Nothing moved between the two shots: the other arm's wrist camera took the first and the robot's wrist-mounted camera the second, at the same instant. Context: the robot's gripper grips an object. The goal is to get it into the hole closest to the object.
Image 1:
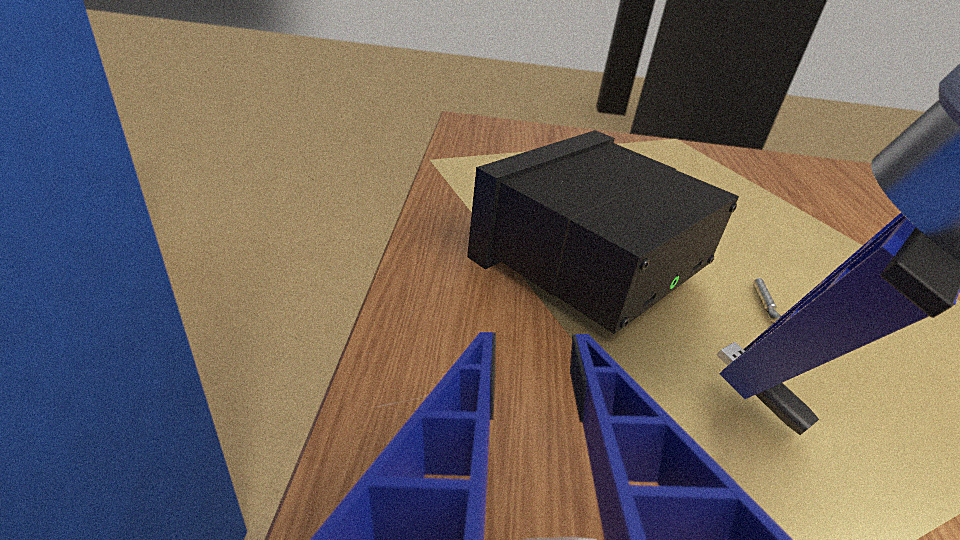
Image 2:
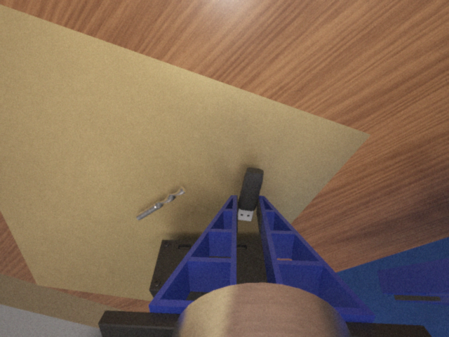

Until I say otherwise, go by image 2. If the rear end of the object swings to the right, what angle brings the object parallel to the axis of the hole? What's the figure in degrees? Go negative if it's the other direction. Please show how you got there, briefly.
Tip at (243, 218)
30 mm back along its center line: (250, 189)
If it were straight, that would be at (245, 193)
The difference has a component of 5.5 px to the right
At about 1.35 px/mm, that's 5.5 / 1.35 = 4.1 mm
Its rear end leans asin(4.1 / 30) = 8° that way, so its tip points to the left
So: -8
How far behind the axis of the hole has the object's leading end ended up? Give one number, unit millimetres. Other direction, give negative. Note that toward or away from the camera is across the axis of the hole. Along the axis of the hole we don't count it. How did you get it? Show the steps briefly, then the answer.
Image 2: tip at (243, 218), hole at (240, 246)
Image 1: tip at (725, 348), hole at (649, 300)
Let g be the gap along the axis, d the offset away from image 2's camera, and s the offset to the right in image 2
s ≈ 1.7 mm
In image 2 it looks 22.2 mm out along the axis: 0.5 g + 0.86 d - 0.01 s = 22.2
In image 1 it looks 41.1 mm out along the axis: 0.96 g + 0.15 d - 0.24 s = 41.1
Solving: g = 43.1 mm, d = 0.8 mm
So: +0.8
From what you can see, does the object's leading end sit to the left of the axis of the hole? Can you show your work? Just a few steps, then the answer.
Tip at (243, 218), hole at (240, 246)
Gap along the axis ≈ 43.3 mm
Pushed straight in, it lands at (242, 246)
Its miss has a component of 1.8 px to the right
Scale that way ≈ 1.06 px/mm
Offset = 1.8 / 1.06 = 1.7 mm
So: no
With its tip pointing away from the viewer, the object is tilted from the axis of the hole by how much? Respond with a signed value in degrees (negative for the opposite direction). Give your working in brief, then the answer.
If it were straight, the object would be seen about 37° from end-on
It's seen about 49° from end-on
Its rear end leans 49 - 37 = 12° away from the viewer, so its tip points toward the viewer
So: -12
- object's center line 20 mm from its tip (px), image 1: (759, 380)
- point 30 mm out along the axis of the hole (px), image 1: (701, 331)
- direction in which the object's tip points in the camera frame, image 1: [-0.54, -0.66, 0.52]
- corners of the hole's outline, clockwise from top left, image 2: (233, 244), (246, 244), (246, 249), (233, 249)
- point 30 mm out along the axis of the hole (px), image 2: (241, 228)
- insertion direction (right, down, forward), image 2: [0.02, 0.76, 0.65]
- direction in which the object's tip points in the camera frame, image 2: [-0.13, 0.86, 0.50]
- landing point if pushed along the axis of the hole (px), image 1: (647, 302)
